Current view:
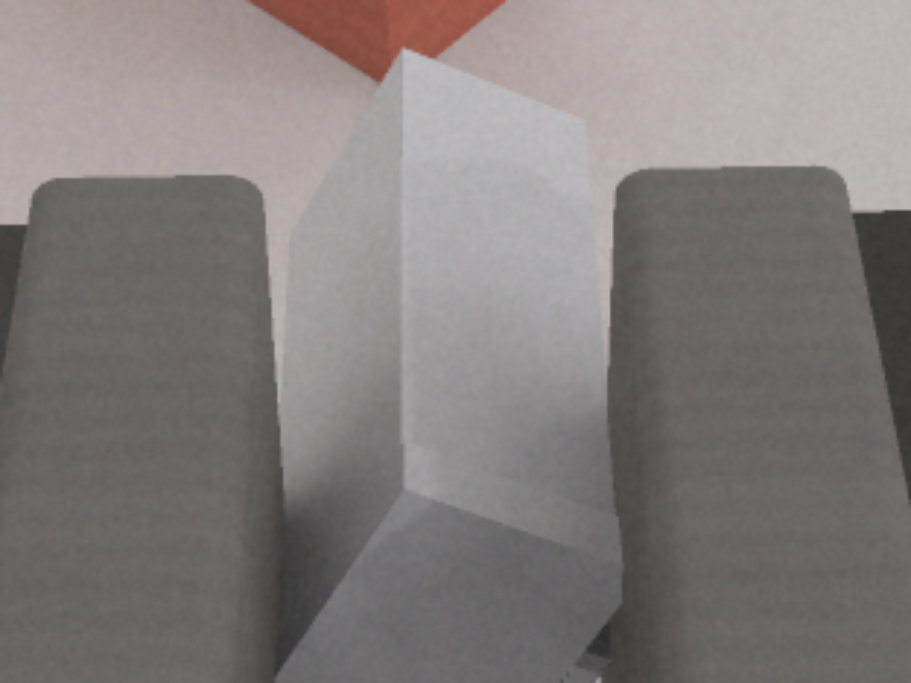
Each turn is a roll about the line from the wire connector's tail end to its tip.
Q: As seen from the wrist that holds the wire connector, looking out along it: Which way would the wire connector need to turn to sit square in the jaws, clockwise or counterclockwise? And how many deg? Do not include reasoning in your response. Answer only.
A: 27 degrees counterclockwise
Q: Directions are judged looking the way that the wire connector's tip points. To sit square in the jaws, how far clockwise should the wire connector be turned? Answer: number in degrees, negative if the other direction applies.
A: -27
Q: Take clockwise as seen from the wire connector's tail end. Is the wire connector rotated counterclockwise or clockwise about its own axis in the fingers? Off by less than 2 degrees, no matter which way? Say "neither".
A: Clockwise
